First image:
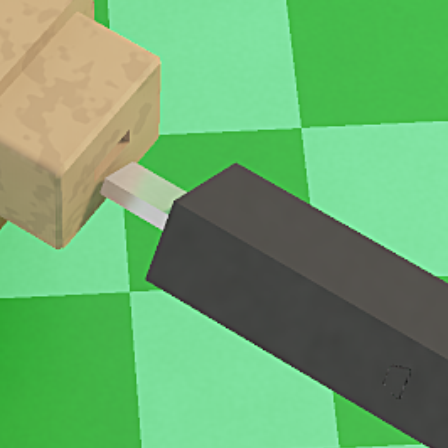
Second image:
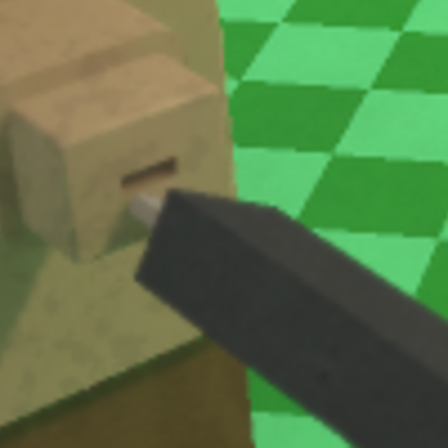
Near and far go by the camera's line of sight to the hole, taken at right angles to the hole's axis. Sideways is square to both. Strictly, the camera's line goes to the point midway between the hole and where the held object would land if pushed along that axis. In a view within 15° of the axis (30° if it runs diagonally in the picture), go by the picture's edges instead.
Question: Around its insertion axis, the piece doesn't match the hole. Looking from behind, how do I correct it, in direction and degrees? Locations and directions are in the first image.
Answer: Counter-clockwise by 30°
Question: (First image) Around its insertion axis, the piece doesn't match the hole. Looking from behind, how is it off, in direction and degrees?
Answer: Clockwise by 30°
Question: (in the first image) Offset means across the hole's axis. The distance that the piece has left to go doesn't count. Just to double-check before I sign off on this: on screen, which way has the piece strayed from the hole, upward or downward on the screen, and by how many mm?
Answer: Downward, 1 mm
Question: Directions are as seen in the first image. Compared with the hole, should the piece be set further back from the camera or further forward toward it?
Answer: Further forward
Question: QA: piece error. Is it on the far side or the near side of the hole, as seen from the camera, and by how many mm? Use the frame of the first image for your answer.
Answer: Far side, 2 mm
